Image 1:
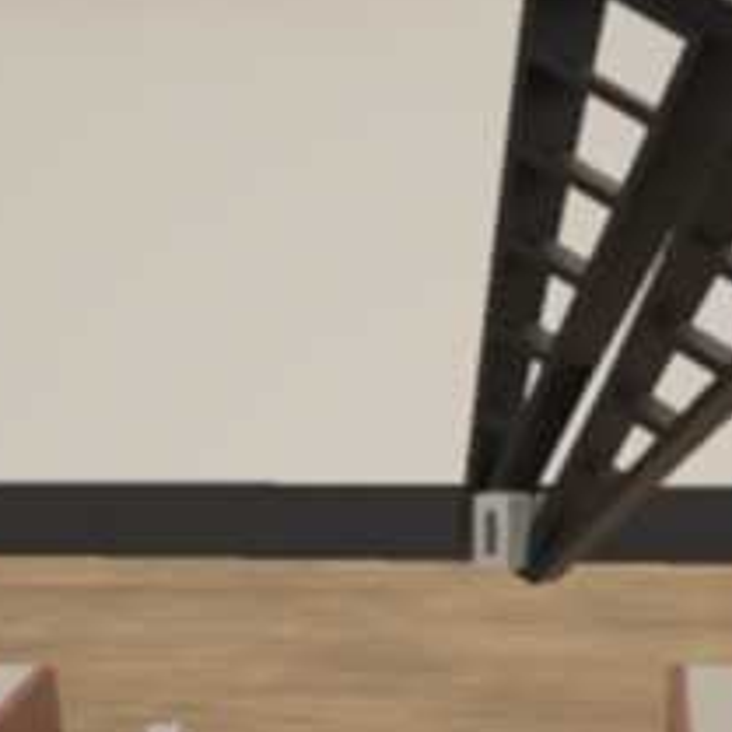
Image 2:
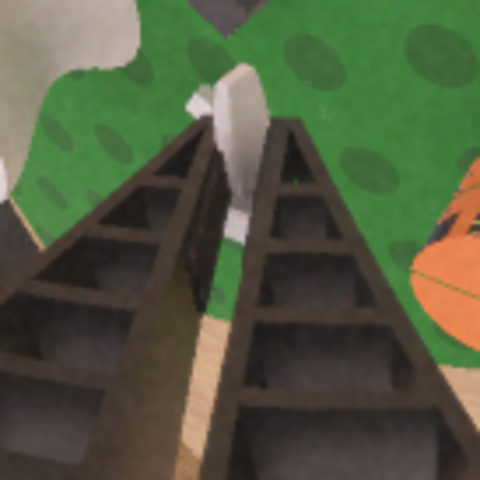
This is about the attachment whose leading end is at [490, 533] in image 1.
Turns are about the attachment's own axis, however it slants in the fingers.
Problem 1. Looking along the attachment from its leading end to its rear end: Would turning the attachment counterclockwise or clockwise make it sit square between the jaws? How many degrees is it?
28° clockwise
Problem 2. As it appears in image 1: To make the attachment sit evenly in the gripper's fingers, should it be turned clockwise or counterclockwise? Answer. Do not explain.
Clockwise
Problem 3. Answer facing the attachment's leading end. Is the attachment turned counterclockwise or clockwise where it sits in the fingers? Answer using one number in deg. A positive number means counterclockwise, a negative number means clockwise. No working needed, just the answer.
28
